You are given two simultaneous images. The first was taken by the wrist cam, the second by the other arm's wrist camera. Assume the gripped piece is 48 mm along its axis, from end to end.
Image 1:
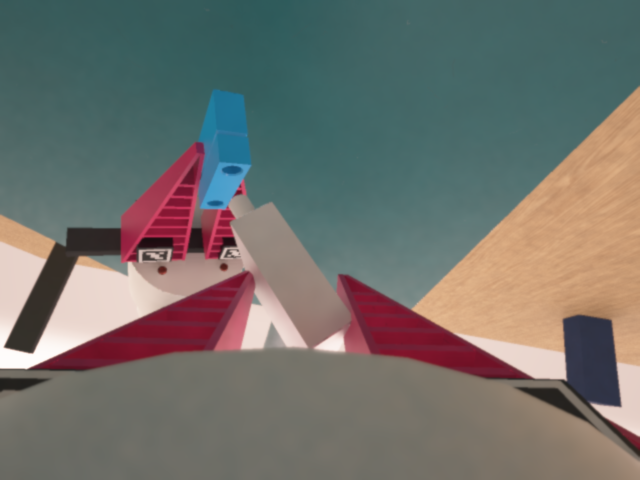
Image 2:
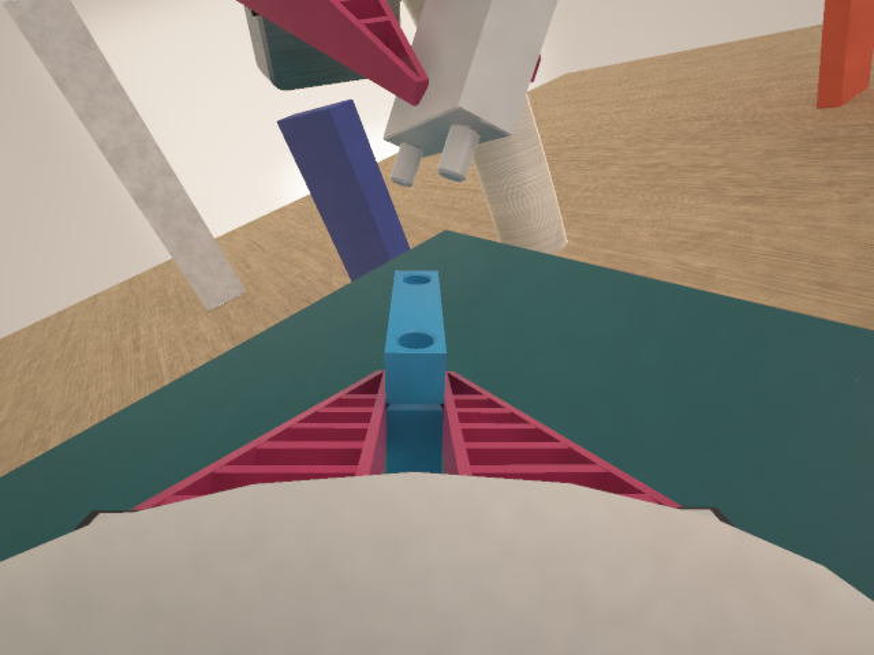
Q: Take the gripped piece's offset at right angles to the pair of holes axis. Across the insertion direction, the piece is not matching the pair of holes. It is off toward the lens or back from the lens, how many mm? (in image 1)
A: Toward the lens, 18.2 mm.

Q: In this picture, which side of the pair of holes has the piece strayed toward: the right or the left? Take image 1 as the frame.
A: It has strayed toward the right.

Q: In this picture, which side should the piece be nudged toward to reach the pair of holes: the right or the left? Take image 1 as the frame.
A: It should be nudged toward the left.

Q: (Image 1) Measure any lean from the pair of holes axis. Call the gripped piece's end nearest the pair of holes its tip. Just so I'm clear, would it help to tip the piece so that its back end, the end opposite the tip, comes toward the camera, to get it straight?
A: No

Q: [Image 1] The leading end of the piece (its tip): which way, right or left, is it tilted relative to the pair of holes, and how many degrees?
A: Left, 22°

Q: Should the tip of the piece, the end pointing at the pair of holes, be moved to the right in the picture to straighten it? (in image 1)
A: Yes

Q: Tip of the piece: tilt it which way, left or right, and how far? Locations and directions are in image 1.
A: 22° to the right

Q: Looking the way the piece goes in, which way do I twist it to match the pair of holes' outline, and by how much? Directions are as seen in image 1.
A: Clockwise, 19°
